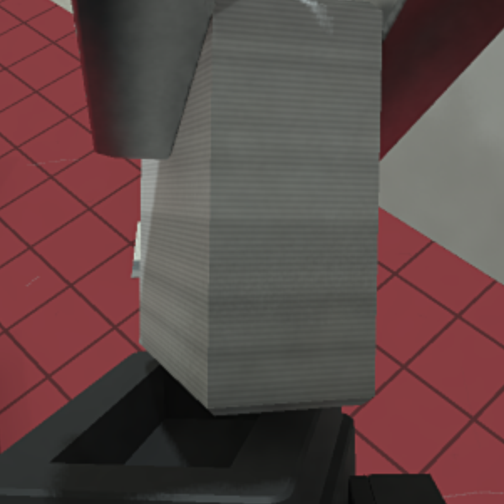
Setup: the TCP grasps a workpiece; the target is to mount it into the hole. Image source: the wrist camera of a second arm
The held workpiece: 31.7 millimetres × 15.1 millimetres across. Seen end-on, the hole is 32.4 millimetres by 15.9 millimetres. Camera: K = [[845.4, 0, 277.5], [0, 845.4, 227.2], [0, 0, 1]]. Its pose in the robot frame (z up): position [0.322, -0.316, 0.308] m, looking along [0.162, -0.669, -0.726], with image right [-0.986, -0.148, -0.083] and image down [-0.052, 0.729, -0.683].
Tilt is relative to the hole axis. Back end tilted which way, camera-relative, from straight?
Away from the camera.

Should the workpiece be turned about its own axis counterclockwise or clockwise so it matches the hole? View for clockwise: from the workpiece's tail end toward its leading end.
Clockwise

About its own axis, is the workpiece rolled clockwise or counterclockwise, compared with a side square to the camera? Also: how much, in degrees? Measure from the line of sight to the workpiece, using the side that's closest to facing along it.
Counterclockwise, 17°

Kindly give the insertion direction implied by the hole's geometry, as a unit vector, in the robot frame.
[-0.07, 0.65, -0.76]

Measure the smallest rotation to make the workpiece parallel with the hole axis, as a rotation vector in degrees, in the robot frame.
[-4, 2, 2]

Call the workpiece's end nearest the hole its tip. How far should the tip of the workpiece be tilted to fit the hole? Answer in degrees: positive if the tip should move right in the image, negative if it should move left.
+3°
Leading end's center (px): x=239, y=374
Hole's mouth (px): x=189, y=404
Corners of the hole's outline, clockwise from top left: x=48, y=462, x=162, y=362, x=289, y=362, x=229, y=468
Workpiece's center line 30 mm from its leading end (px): x=244, y=80
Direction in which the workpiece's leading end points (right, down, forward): [-0.02, 1.00, 0.04]
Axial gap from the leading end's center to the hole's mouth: 2.9 mm
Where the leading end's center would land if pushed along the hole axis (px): x=241, y=402
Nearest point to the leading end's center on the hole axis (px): x=187, y=377
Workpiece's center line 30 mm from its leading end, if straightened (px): x=226, y=78
